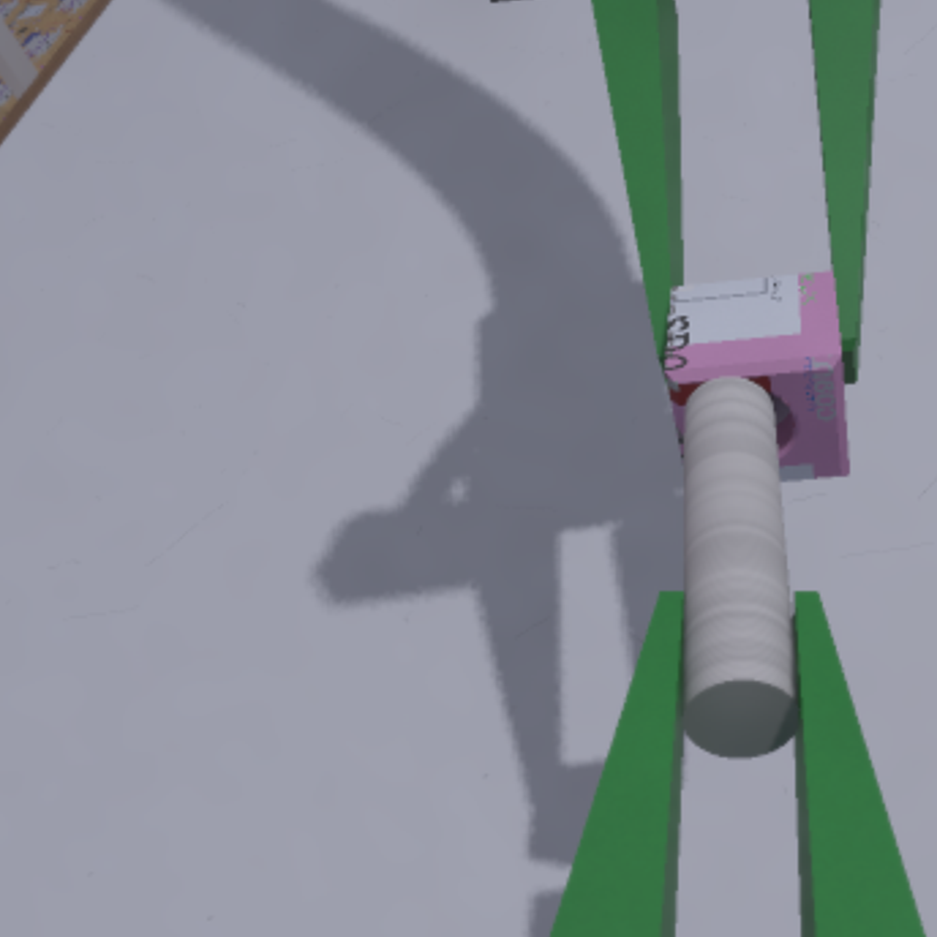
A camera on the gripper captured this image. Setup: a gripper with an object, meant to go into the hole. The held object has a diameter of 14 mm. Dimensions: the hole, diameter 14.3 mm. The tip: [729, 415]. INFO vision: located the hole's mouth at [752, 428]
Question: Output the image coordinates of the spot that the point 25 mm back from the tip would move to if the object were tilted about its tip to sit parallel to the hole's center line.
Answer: [728, 520]
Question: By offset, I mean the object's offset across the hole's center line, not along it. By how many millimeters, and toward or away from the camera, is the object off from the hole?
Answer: 10.2 mm toward the camera.
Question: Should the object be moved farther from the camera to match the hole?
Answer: Yes
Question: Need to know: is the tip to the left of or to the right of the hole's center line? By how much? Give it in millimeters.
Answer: 3.7 mm left
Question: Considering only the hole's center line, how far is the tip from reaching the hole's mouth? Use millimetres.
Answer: 10.4 mm
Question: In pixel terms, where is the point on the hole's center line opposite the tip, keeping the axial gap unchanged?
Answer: [752, 467]
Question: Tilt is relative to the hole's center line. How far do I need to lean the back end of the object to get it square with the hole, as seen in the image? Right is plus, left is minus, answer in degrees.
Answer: -2°
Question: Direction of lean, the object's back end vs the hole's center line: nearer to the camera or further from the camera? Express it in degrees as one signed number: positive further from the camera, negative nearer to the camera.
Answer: -2
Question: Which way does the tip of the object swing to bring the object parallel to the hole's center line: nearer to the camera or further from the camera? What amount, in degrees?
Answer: 2° nearer
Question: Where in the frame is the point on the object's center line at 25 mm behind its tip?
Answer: [733, 515]
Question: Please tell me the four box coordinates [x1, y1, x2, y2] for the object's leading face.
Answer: [684, 376, 774, 452]
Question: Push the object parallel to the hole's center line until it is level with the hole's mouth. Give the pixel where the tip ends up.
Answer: [729, 377]
